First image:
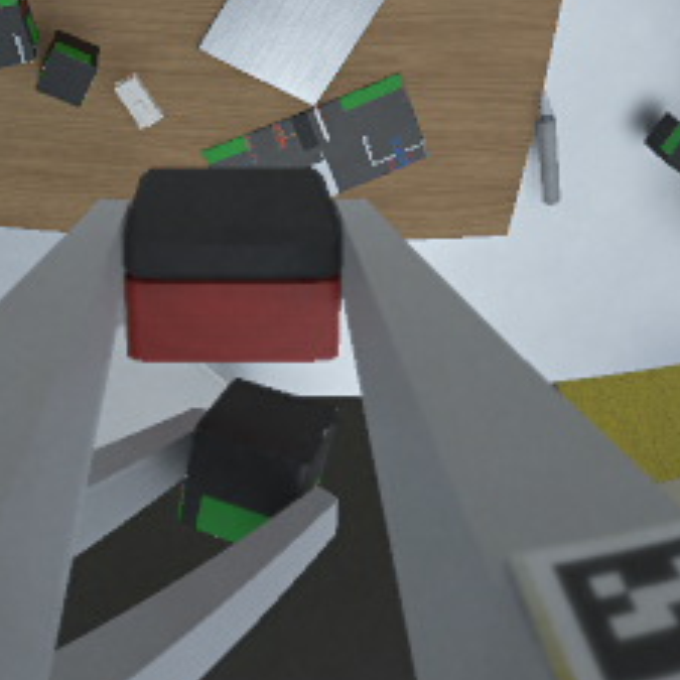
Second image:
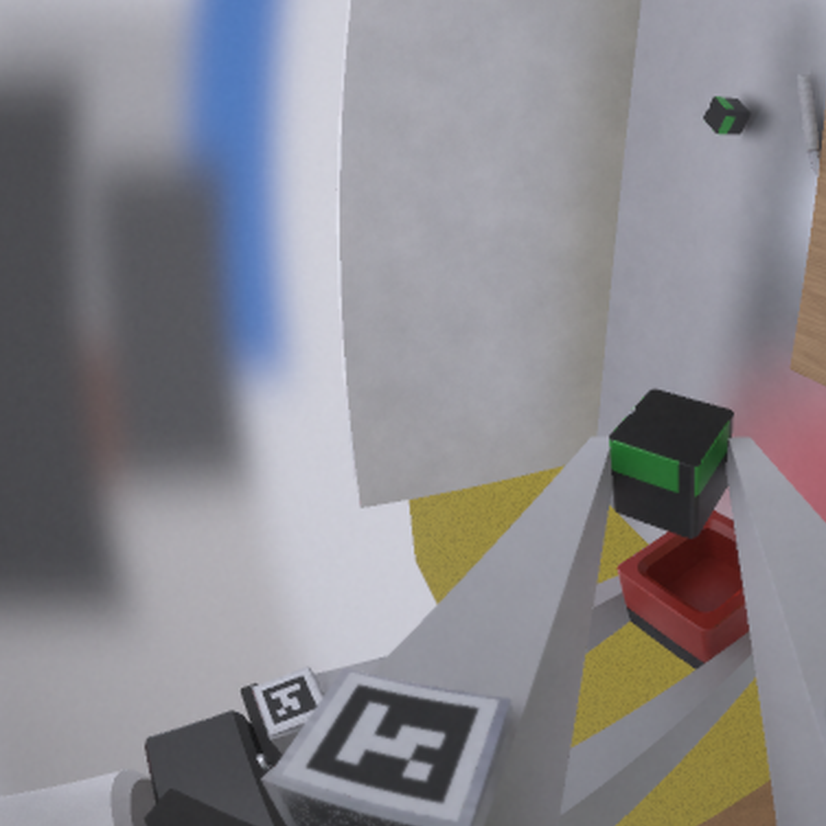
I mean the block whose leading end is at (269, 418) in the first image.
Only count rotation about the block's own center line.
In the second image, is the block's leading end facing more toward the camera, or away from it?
Away

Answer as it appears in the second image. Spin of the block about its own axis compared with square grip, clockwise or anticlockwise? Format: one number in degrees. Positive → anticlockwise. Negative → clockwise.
-26
